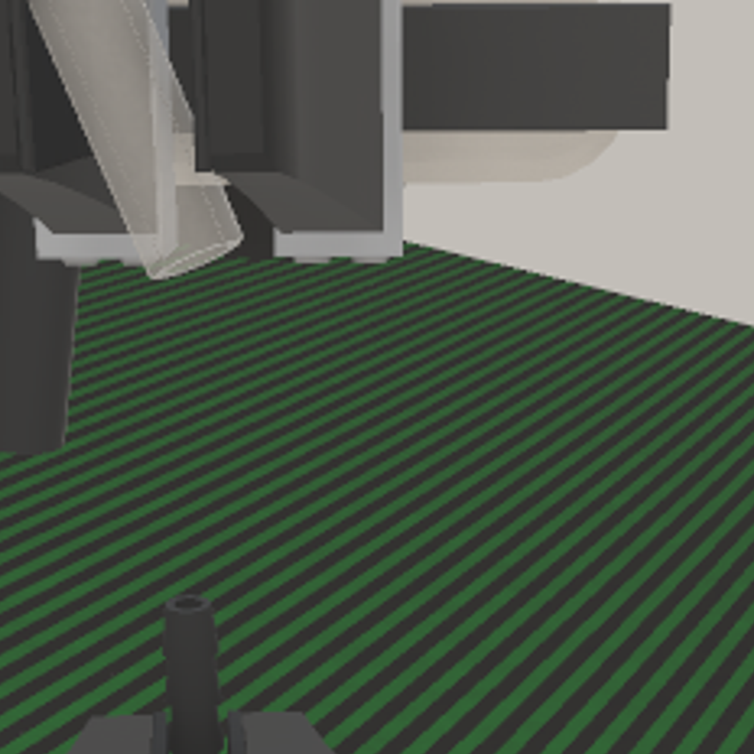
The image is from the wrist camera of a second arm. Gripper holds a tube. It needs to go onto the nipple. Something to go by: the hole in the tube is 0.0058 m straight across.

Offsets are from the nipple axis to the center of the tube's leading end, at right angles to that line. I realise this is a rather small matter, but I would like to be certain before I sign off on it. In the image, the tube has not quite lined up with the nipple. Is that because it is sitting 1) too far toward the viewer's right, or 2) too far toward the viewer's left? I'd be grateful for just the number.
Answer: 1

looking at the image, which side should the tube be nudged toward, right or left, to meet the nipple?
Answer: left

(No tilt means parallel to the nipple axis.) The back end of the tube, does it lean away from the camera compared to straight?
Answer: Yes

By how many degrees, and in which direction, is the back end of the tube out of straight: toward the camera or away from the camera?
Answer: 4°, away from the camera

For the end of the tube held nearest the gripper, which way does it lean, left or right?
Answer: left

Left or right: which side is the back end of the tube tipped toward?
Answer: Left

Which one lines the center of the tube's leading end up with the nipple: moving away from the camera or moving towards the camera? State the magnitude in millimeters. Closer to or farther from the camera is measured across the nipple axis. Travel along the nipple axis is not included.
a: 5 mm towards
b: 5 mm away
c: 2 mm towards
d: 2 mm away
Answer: a
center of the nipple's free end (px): [188, 603]
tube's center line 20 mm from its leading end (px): [101, 36]
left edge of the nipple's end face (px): [165, 604]
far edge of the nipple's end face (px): [187, 595]
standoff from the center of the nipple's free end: 30 mm
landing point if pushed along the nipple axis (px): [213, 581]
